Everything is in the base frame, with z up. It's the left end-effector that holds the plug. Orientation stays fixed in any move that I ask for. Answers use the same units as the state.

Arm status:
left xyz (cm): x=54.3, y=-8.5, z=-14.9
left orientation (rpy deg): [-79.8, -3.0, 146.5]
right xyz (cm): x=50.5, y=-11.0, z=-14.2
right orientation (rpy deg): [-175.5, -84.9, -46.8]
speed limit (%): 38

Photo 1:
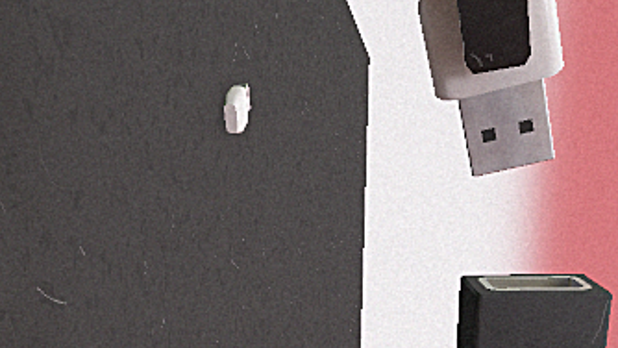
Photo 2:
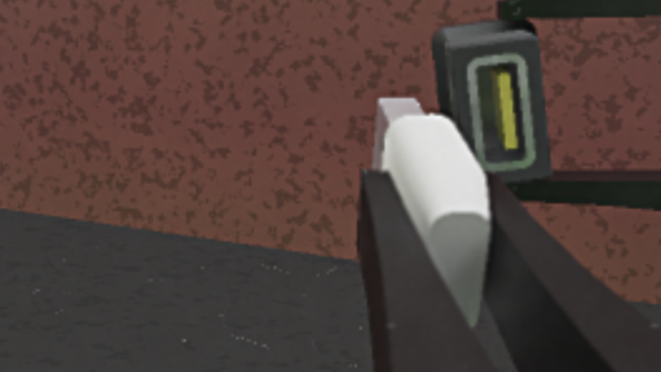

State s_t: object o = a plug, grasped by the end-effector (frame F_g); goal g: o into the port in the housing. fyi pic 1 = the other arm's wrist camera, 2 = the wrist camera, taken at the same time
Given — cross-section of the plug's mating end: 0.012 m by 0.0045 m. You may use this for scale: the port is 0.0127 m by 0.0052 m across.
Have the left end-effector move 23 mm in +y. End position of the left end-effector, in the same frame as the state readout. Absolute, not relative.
x=54.3, y=-6.2, z=-14.9
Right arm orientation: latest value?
[-175.5, -84.9, -46.8]
